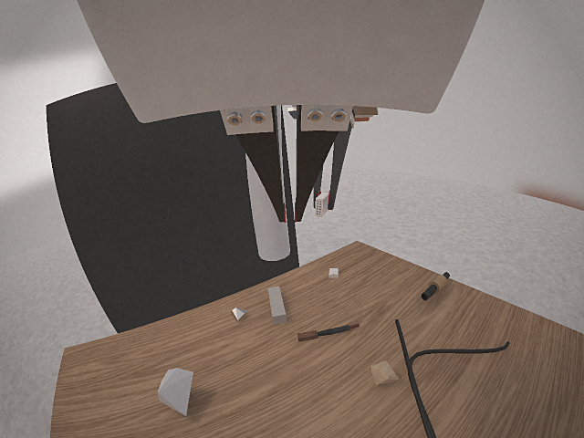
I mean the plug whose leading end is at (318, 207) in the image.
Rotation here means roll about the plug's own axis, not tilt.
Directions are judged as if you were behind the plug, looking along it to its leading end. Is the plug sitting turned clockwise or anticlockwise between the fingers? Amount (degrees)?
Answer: 6 degrees anticlockwise
